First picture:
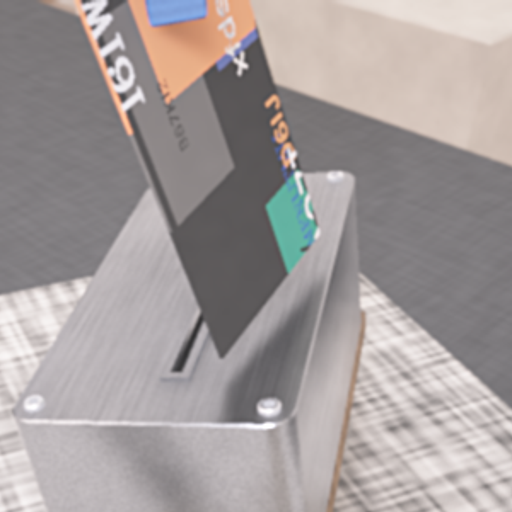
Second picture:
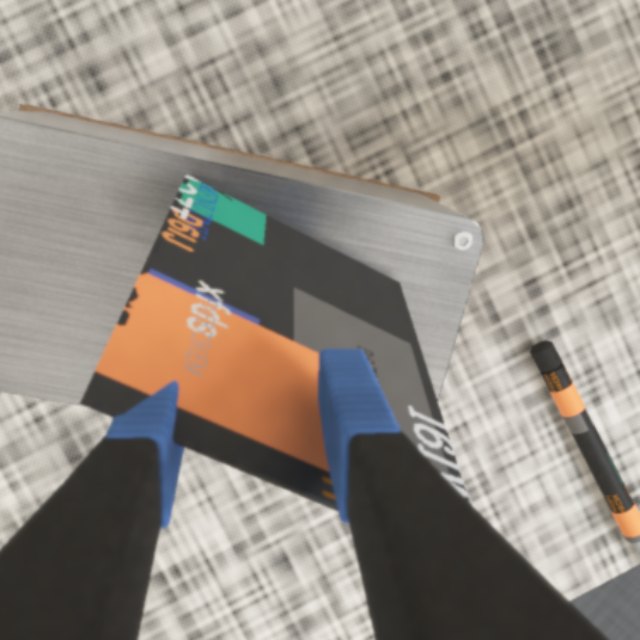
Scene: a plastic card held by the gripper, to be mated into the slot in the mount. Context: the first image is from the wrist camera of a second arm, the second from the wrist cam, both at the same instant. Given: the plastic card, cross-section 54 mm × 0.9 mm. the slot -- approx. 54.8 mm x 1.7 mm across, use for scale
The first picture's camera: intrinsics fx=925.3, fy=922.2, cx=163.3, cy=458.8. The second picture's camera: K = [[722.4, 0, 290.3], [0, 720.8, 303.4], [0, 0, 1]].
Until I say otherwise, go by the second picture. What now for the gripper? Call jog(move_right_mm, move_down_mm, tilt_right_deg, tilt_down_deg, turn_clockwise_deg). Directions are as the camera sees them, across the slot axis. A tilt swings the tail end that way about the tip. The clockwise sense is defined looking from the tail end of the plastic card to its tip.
jog(-4.3, 16.9, 3, -11, -16)
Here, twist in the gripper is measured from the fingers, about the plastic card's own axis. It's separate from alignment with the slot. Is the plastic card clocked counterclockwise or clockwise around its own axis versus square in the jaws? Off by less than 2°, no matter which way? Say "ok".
Clockwise
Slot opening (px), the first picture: (204, 305)
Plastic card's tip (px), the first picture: (274, 292)
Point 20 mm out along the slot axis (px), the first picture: (191, 230)
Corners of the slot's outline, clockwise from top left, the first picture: (224, 252), (230, 252), (181, 369), (174, 369)
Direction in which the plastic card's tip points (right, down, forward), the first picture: [0.36, 0.76, 0.54]
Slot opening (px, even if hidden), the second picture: (276, 300)
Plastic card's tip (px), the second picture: (295, 231)
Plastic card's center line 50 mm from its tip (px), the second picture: (297, 341)
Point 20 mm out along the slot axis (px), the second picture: (279, 325)
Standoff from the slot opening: 4 mm
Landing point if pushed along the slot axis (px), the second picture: (294, 229)
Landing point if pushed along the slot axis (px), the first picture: (275, 305)
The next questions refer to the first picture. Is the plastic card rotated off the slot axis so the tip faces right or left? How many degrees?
Right, 11°
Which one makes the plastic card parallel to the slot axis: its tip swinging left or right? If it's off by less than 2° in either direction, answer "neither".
Left
